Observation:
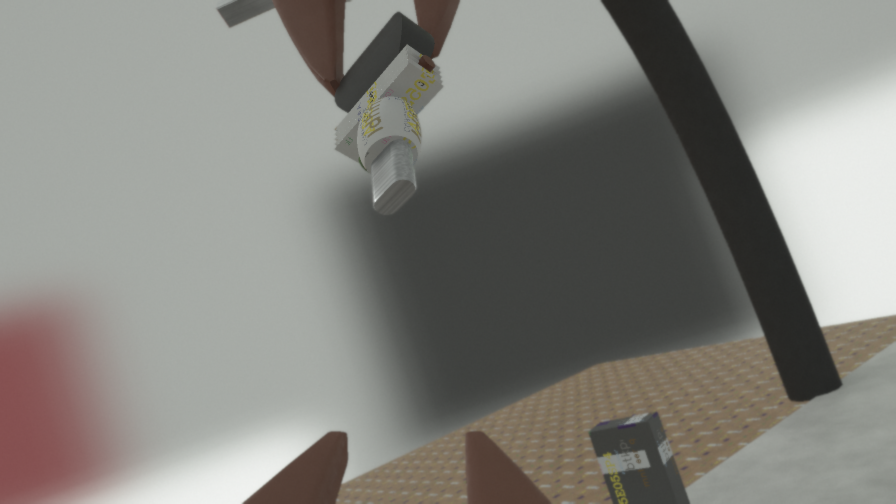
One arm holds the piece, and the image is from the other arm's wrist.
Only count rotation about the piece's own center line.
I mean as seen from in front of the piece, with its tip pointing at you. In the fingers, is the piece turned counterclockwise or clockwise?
counterclockwise
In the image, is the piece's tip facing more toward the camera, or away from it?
toward
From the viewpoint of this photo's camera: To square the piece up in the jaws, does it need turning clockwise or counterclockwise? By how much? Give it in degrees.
clockwise, 28 deg
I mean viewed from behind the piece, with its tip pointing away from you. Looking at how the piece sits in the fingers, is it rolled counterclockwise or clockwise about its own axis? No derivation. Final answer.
clockwise
